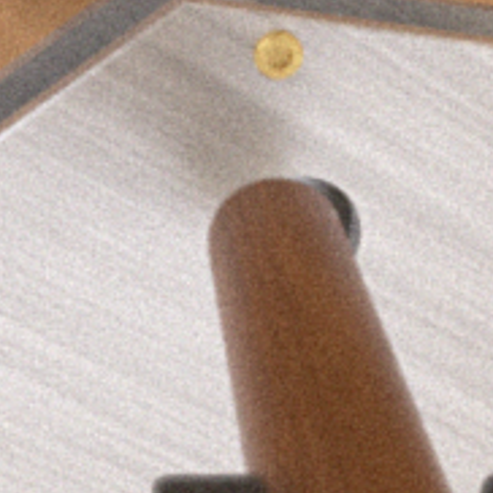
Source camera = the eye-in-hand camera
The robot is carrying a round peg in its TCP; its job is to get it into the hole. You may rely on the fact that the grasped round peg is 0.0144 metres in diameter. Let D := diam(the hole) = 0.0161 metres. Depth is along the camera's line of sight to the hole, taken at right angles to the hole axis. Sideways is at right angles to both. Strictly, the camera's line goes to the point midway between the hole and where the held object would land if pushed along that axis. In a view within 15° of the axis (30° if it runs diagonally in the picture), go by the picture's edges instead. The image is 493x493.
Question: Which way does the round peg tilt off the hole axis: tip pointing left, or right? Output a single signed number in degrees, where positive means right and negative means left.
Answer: 5
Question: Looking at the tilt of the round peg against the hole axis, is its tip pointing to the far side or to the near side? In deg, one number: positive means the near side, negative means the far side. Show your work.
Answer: If it were straight, the round peg would be seen about 27° from end-on
It's seen about 23° from end-on
Its back end leans 27 - 23 = 4° to the near side, so its tip points to the far side
Final answer: -4
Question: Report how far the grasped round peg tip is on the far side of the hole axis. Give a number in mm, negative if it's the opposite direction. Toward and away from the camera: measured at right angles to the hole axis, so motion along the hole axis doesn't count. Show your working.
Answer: Tip at (274, 241), hole at (296, 238)
Gap along the axis ≈ 18.2 mm
Pushed straight in, it lands at (240, 179)
Its miss has a component of 78.8 px to the near side
Scale that way ≈ 7.59 px/mm
Offset = 78.8 / 7.59 = 10.4 mm
Final answer: -10.4
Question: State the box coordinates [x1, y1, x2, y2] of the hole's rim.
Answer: [230, 176, 361, 298]
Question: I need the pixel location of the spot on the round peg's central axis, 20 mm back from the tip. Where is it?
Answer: (297, 321)
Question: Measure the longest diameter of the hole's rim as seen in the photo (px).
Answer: 134
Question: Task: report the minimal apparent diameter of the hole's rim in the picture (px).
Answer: 119
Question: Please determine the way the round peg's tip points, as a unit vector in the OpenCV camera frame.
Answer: [-0.03, -0.35, 0.94]
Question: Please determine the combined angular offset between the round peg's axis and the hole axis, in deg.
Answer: 7
